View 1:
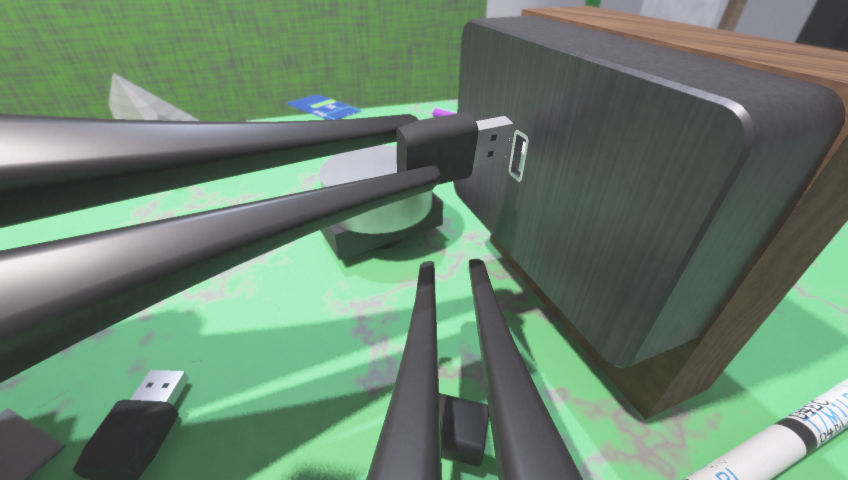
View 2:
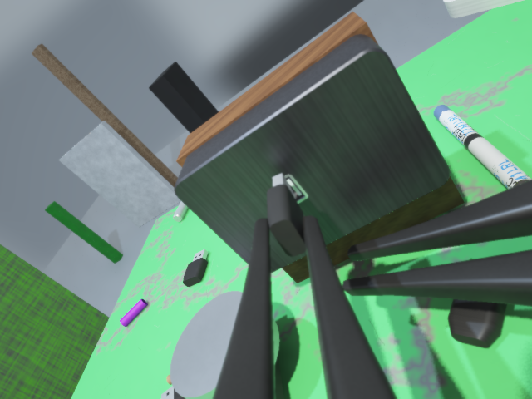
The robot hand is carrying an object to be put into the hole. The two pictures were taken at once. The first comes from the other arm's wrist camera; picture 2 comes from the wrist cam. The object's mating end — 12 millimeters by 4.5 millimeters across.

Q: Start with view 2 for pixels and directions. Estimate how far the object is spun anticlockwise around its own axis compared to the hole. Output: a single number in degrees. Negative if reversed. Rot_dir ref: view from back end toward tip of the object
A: -9

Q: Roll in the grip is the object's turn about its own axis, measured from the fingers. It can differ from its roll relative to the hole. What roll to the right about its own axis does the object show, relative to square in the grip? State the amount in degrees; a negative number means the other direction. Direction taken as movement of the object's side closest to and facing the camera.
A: -24

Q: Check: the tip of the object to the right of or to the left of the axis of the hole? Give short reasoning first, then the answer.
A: Tip at (283, 185), hole at (292, 189)
Gap along the axis ≈ 5.4 mm
Pushed straight in, it lands at (283, 178)
Its miss has a component of 8.4 px to the left
Scale that way ≈ 2.39 px/mm
Offset = 8.4 / 2.39 = 3.5 mm
Answer: left

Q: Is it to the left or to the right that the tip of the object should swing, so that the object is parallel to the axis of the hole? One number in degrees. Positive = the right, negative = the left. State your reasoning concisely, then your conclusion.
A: Tip at (283, 185)
30 mm back along its center line: (288, 235)
If it were straight, that would be at (285, 233)
The difference has a component of 2.5 px to the right
At about 2.98 px/mm, that's 2.5 / 2.98 = 0.8 mm
Its back end leans asin(0.8 / 30) = 2° that way, so its tip points to the left
Answer: 2

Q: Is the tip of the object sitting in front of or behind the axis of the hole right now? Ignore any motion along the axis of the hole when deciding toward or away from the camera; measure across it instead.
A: in front
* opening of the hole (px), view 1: (518, 156)
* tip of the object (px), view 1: (505, 138)
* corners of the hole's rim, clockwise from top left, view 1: (516, 133), (526, 139), (519, 178), (510, 171)
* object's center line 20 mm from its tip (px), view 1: (442, 151)
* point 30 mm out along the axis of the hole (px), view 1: (426, 173)
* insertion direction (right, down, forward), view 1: [0.93, -0.22, 0.30]
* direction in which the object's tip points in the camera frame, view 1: [0.92, -0.26, 0.29]
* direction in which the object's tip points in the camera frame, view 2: [0.00, -0.58, 0.81]
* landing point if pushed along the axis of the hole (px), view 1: (521, 135)

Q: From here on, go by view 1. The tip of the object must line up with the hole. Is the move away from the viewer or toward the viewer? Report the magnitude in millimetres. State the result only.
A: away, 3.0 mm
